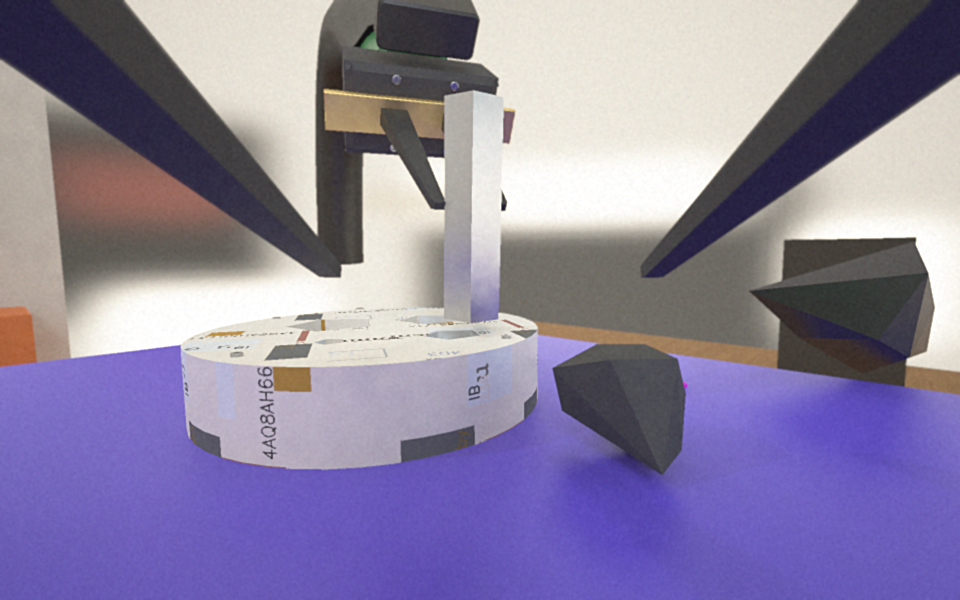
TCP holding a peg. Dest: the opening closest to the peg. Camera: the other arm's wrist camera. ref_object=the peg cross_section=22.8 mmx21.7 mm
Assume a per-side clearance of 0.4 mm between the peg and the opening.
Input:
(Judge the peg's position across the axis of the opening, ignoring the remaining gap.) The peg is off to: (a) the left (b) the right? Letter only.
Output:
b
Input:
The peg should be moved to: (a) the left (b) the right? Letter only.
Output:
a
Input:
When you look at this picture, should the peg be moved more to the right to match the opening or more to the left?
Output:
left
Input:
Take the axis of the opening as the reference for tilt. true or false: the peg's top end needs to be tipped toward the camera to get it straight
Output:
false
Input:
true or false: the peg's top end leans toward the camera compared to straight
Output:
true
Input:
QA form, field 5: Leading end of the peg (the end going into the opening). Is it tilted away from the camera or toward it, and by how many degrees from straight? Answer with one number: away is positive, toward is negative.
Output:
4°
